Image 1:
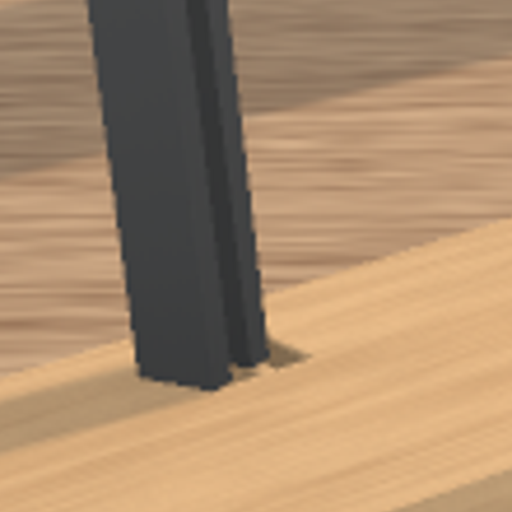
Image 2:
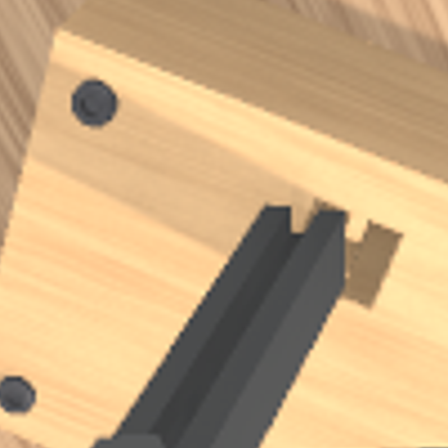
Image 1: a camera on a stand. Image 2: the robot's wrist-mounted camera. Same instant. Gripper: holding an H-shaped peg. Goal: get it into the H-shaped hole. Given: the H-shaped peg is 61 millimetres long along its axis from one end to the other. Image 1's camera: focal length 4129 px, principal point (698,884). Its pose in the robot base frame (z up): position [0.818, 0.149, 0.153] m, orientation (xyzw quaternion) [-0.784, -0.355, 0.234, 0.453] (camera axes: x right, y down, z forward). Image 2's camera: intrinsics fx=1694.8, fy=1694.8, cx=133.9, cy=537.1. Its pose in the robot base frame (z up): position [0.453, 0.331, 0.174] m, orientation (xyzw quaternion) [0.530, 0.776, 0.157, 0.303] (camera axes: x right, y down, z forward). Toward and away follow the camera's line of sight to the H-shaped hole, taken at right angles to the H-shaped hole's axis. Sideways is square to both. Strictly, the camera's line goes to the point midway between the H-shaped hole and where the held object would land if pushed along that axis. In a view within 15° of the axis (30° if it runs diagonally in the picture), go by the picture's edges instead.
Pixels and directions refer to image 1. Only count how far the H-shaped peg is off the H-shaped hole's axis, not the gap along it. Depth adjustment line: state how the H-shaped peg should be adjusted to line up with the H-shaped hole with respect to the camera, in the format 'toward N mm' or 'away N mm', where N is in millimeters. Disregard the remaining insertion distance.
away 2.3 mm

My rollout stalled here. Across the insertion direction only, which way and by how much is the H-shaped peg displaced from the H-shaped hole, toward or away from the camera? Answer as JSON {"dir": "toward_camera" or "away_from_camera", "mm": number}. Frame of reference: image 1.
{"dir": "toward_camera", "mm": 2.3}

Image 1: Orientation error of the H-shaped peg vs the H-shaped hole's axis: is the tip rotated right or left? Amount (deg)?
Right, 1°

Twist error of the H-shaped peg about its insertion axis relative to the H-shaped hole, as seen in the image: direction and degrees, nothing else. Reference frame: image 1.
counterclockwise 19°

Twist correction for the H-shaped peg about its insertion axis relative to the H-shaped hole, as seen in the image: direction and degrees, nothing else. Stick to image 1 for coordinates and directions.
clockwise 19°

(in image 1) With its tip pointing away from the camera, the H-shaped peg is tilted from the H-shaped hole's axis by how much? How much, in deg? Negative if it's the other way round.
1

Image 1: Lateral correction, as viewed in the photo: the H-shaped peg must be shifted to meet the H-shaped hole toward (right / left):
Right

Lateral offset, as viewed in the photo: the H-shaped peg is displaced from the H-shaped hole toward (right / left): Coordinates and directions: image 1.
Left

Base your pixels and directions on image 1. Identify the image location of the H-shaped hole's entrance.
(239,357)

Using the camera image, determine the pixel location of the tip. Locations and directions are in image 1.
(204,367)

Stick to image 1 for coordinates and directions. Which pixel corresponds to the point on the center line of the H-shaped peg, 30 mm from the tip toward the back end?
(160,26)

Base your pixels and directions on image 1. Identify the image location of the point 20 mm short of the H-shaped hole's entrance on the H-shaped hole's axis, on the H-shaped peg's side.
(215,132)

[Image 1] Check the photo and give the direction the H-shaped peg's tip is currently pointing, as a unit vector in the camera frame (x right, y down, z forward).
[0.06, 0.86, 0.50]

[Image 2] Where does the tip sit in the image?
(305,245)

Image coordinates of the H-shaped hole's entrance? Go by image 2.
(343,256)

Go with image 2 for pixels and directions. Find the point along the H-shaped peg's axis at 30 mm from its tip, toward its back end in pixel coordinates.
(214,399)

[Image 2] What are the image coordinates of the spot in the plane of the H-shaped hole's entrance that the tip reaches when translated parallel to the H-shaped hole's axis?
(305,244)

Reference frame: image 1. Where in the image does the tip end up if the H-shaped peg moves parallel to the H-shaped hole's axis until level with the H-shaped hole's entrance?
(204,370)

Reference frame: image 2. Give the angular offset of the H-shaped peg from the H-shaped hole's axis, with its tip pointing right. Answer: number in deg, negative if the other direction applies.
1
